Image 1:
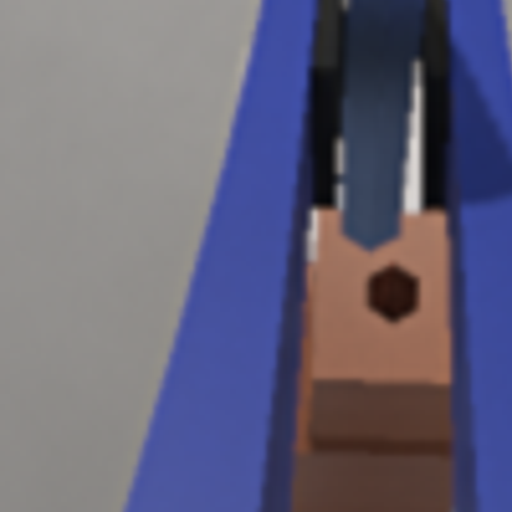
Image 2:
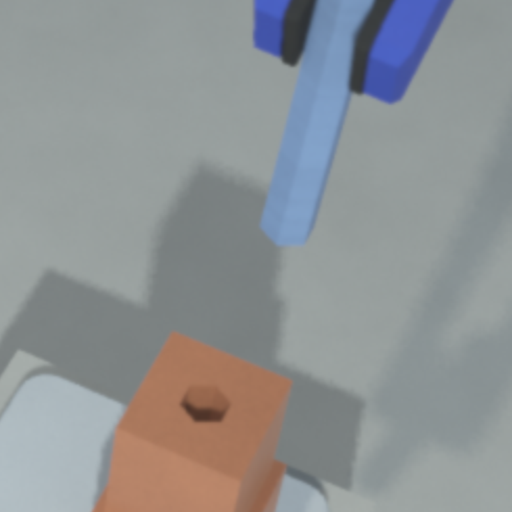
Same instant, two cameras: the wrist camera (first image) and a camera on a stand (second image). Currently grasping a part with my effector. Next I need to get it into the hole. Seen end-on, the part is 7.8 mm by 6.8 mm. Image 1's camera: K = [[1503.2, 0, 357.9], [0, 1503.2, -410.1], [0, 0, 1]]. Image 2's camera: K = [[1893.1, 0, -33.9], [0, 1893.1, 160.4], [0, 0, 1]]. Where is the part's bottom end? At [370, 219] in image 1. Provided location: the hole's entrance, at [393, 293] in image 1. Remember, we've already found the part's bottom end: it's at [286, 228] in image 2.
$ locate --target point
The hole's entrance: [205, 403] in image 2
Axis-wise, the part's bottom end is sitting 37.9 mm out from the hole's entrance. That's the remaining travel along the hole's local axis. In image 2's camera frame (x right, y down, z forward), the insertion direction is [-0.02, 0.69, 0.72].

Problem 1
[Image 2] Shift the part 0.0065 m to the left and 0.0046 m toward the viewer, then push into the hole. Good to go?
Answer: Yes. It's already straight, so go ahead.
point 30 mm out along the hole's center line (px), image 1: [411, 198]
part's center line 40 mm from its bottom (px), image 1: [382, 43]
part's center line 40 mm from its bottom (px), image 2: [342, 21]
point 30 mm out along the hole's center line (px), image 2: [229, 278]
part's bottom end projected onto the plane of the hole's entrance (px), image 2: [251, 390]
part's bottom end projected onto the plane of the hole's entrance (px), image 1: [353, 338]
